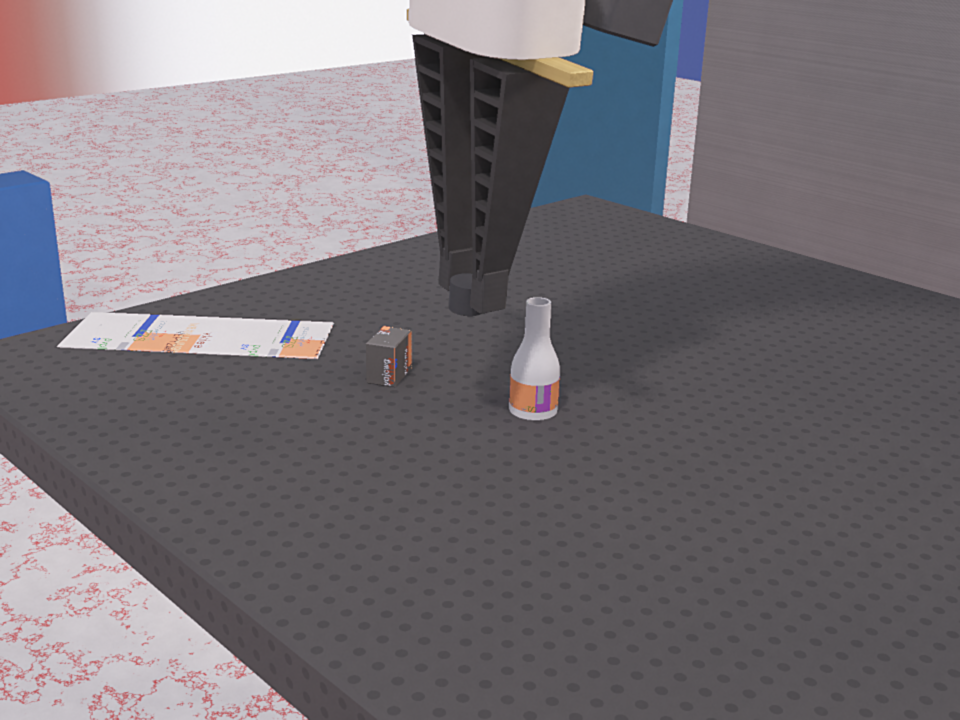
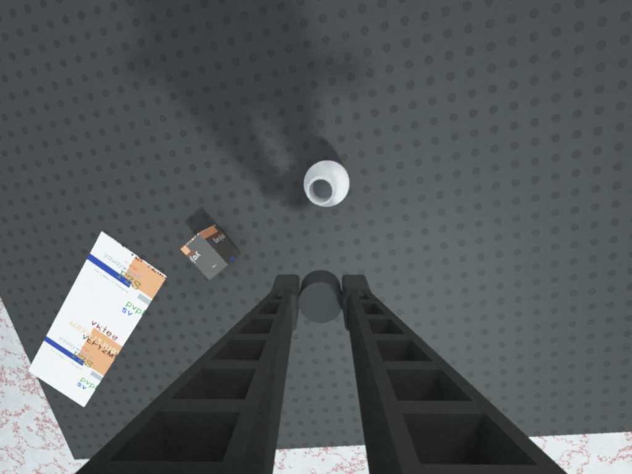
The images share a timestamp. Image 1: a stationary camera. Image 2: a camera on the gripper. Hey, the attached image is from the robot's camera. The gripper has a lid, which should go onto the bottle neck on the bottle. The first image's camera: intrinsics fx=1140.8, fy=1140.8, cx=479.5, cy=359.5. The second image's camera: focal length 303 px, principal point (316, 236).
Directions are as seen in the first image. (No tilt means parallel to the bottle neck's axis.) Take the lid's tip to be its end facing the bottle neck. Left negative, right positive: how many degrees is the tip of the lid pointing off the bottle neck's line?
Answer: -3°

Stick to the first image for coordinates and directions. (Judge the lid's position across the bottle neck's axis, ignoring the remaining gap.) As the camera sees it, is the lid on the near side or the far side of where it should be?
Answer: the near side

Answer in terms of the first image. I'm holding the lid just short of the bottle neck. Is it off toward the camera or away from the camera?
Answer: It's off toward the camera.

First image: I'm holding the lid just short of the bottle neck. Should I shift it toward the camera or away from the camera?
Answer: I should shift it away from the camera.

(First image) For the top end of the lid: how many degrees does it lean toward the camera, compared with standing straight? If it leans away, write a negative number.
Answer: +4°

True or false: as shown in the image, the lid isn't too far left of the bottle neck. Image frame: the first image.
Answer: False
